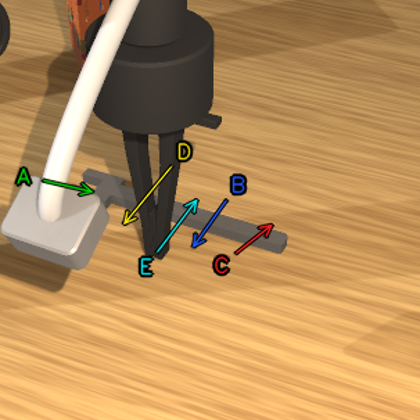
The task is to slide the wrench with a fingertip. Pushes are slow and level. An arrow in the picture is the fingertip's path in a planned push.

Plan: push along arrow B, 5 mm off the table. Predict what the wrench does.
It slides, and turns clockwise by about 30° (seen from above).

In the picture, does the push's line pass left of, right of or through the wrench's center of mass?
Right of it

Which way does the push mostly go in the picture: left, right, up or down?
down

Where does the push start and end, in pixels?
From (226, 200) to (193, 246)
